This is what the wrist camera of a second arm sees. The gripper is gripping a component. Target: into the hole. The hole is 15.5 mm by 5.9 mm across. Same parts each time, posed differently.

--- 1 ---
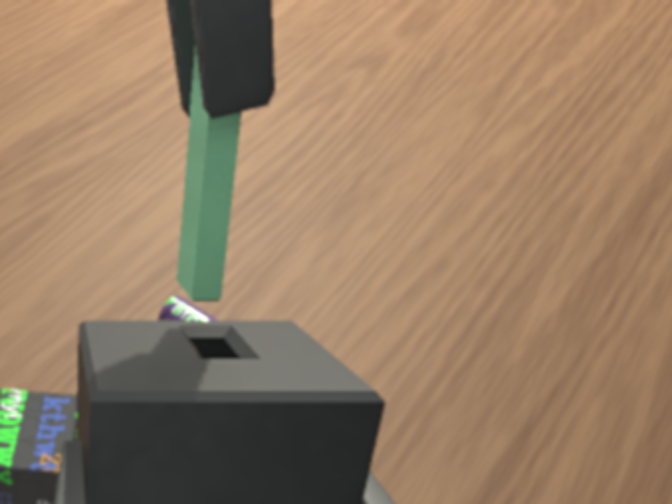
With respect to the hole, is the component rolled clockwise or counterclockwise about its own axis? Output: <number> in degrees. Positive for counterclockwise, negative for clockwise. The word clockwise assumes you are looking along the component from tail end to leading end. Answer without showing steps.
0
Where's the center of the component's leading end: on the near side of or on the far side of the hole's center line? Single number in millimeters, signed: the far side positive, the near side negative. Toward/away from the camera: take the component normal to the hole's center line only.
+4.2
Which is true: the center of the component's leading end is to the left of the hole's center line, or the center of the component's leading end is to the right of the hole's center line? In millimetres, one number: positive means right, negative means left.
-3.8
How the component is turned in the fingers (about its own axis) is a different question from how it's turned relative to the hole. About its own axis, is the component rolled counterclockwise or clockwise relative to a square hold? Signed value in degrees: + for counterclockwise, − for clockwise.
0
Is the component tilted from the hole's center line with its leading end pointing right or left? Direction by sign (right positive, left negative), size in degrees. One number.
0
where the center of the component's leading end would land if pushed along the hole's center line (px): [193, 332]
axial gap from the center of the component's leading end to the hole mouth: 6.7 mm

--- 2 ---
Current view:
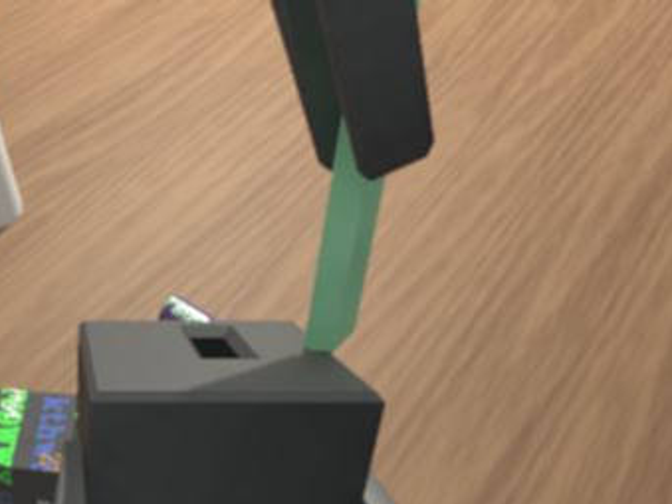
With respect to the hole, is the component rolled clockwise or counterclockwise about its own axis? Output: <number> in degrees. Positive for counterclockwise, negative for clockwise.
-33
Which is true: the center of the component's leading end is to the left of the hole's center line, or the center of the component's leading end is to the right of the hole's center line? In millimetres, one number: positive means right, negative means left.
+17.0
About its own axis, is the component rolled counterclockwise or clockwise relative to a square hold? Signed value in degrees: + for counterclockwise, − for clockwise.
-31
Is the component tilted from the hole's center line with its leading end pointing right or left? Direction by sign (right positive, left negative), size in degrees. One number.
0
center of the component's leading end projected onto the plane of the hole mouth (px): [329, 341]
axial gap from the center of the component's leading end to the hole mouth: 0.2 mm

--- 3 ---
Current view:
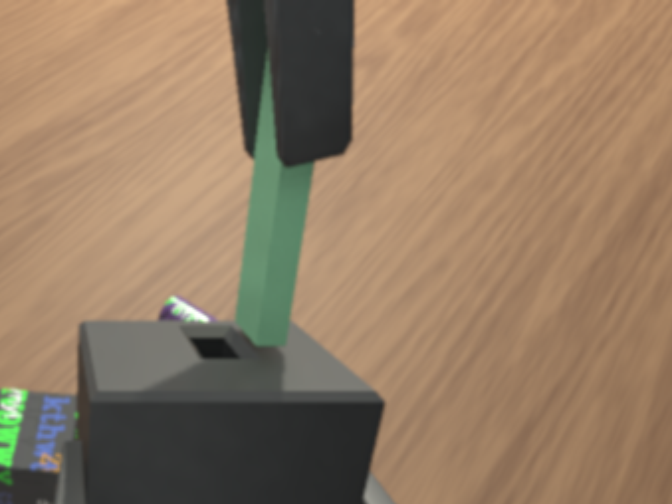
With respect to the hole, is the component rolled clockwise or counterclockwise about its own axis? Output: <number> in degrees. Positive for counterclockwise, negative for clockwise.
0
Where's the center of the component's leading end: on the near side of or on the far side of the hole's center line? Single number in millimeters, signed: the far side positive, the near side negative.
+1.9
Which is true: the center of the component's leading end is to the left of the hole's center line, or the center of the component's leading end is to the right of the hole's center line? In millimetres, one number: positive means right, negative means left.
+6.3
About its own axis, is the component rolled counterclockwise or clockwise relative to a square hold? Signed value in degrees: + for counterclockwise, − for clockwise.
0
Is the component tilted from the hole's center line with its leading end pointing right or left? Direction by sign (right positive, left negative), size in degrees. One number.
0
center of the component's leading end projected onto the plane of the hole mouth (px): [257, 340]
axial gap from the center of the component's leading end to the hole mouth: 1.0 mm

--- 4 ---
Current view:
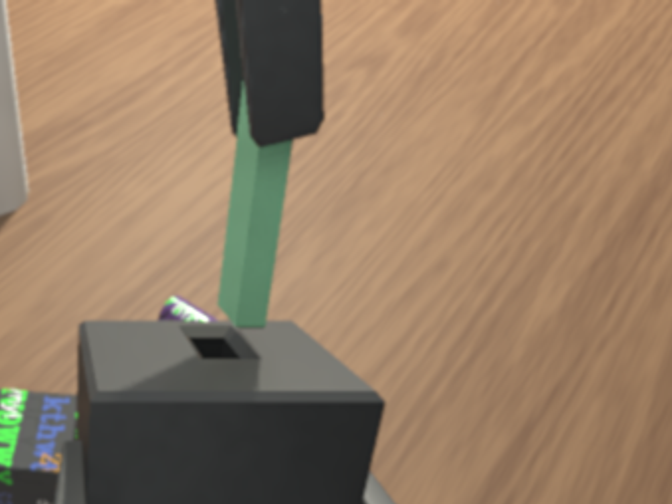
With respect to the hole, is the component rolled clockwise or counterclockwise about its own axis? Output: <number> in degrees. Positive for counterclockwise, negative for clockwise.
-1
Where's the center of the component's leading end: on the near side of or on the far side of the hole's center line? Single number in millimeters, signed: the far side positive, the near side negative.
+2.1
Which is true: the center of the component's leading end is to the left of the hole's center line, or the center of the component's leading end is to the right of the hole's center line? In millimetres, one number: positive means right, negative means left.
+3.1
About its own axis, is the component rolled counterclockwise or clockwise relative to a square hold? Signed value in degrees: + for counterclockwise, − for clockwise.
+4
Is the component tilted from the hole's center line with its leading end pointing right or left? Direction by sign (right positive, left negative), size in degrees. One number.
0
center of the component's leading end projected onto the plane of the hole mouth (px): [237, 338]
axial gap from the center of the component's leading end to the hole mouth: 3.5 mm

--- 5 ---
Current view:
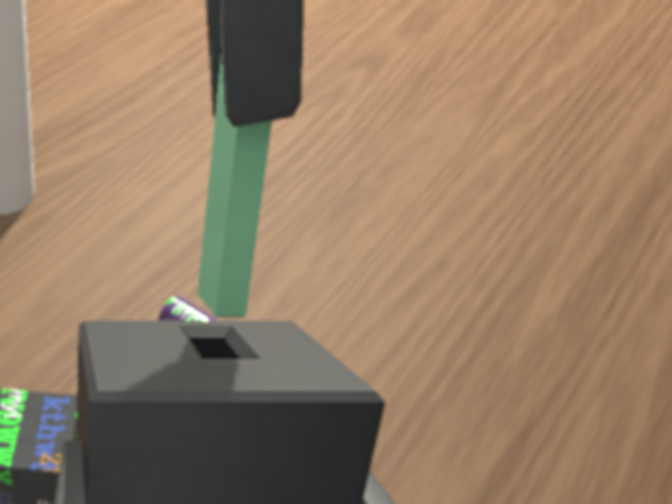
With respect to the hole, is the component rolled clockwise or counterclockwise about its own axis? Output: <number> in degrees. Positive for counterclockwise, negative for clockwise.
0
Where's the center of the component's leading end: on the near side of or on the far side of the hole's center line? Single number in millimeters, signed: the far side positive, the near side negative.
-0.2
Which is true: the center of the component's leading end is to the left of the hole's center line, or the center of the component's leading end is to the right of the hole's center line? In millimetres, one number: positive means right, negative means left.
-0.1
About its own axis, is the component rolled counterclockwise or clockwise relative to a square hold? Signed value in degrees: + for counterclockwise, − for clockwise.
+7
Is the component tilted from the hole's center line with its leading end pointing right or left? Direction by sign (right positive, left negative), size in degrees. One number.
0
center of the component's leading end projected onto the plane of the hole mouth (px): [215, 341]
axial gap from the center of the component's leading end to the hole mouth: 5.5 mm

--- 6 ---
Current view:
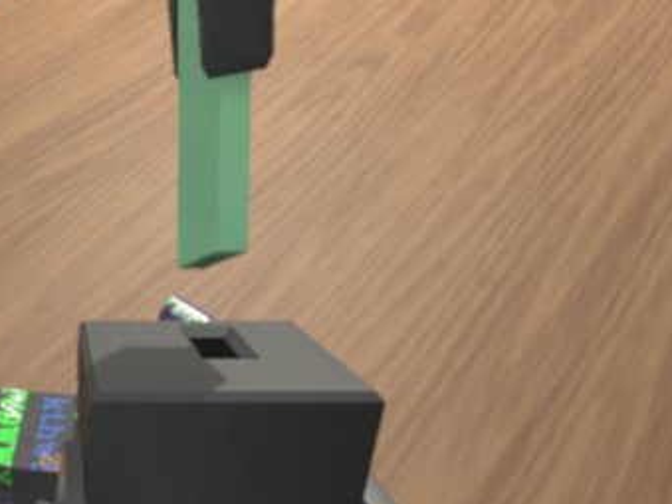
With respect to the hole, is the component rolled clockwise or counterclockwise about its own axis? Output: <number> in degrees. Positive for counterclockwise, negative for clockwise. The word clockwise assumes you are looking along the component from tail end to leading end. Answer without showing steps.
+13
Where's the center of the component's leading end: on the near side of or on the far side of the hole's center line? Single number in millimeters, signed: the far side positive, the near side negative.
-3.3
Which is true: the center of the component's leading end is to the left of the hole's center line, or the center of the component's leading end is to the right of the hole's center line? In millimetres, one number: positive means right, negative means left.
-2.1
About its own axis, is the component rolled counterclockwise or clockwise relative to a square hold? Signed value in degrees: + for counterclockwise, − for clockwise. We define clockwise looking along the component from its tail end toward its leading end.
+13
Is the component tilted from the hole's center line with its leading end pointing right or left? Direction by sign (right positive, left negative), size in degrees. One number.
+5
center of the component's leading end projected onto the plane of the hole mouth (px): [202, 345]
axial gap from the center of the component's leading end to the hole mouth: 12.7 mm

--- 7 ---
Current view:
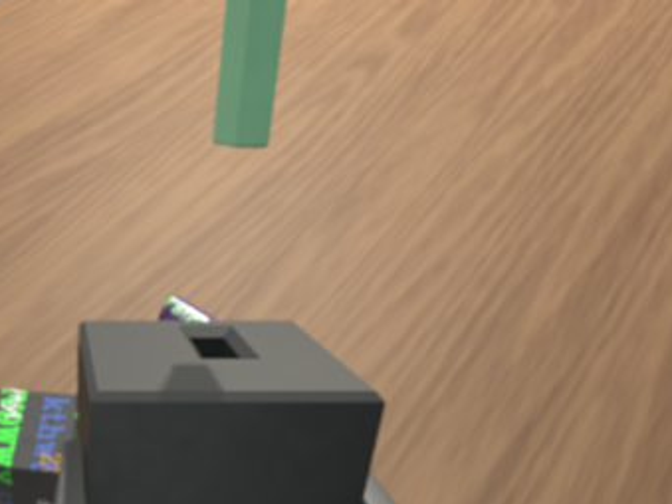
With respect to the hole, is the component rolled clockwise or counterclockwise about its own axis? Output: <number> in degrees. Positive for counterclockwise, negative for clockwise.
0
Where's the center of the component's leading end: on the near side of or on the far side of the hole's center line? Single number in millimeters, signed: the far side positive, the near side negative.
0.0
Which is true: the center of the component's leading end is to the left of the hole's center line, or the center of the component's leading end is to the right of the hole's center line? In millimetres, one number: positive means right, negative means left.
0.0
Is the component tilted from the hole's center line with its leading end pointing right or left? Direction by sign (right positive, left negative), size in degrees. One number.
0
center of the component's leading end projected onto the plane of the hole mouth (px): [216, 340]
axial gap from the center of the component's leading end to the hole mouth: 28.1 mm
